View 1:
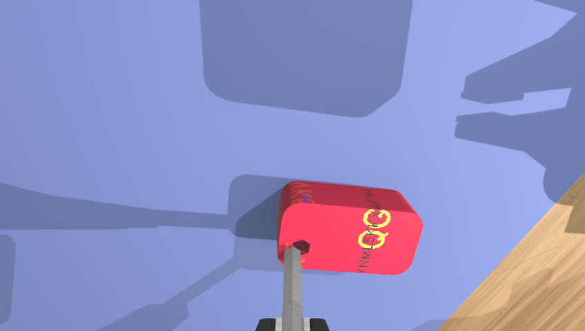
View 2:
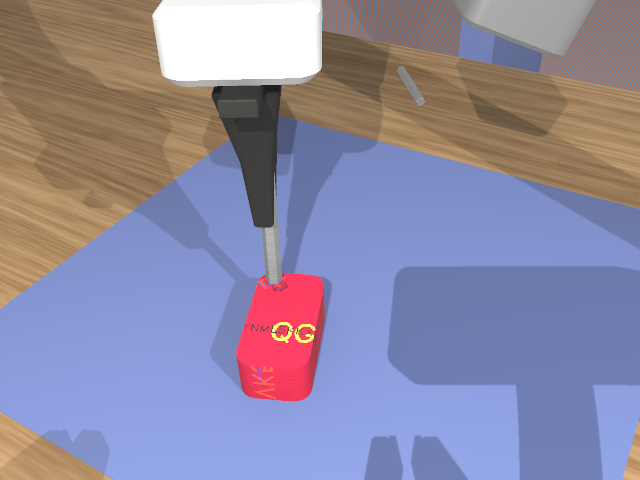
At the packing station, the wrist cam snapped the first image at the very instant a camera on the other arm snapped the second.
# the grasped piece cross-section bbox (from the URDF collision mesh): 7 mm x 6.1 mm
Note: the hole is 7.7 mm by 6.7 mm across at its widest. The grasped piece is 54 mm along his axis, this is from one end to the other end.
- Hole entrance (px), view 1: (300, 247)
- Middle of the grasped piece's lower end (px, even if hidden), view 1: (292, 253)
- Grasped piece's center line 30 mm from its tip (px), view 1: (292, 313)
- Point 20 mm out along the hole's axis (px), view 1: (305, 283)
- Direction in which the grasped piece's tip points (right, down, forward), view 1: [0.00, -0.37, 0.93]
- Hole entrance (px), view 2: (279, 286)
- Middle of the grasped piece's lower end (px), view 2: (274, 280)
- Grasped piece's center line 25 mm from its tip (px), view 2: (270, 233)
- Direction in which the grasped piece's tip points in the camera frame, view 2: [0.03, 0.82, 0.57]
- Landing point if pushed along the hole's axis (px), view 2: (274, 281)
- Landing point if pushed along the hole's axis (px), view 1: (292, 253)

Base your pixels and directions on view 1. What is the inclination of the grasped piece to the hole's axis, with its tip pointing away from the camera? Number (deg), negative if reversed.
1

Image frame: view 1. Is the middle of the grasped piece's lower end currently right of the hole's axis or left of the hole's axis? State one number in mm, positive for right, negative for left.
-3.4

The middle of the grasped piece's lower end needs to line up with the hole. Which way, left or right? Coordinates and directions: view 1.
Right

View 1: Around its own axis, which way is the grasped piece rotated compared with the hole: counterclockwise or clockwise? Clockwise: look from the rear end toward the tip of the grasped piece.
Counterclockwise

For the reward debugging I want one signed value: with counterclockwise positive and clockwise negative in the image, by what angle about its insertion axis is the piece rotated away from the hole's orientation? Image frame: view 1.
8°

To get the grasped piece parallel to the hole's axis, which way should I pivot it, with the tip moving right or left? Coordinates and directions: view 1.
Left

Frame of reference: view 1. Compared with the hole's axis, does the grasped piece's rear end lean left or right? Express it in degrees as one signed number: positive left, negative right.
4

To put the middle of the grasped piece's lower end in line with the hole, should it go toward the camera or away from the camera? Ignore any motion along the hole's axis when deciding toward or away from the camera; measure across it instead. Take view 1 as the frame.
Toward

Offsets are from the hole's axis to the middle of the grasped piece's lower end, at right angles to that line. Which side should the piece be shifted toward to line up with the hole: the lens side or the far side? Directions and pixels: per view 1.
the lens side

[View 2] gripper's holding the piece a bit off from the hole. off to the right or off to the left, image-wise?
to the left

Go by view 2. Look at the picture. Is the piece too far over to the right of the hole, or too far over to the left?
left

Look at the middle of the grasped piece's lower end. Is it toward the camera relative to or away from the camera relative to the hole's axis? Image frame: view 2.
Away
